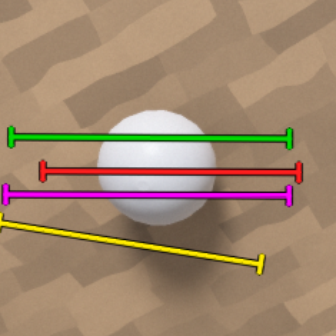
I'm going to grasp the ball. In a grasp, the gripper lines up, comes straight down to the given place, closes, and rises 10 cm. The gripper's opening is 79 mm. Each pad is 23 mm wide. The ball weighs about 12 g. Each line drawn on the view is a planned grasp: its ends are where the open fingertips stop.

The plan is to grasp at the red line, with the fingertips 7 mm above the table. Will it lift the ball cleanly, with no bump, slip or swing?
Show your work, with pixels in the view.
Open fingertips: (42, 171) and (298, 172)
Way in: clear.
The fingers overlap it by 27 mm from their tips.
Width at the pads: 33 mm
Once gripped, the pads press on it head-on.
Weight: about 12 g
Center of mass: (158, 168), 5 mm horizontally from the middle of where it's gripped
The pads can hold that.
Answer: Yes.
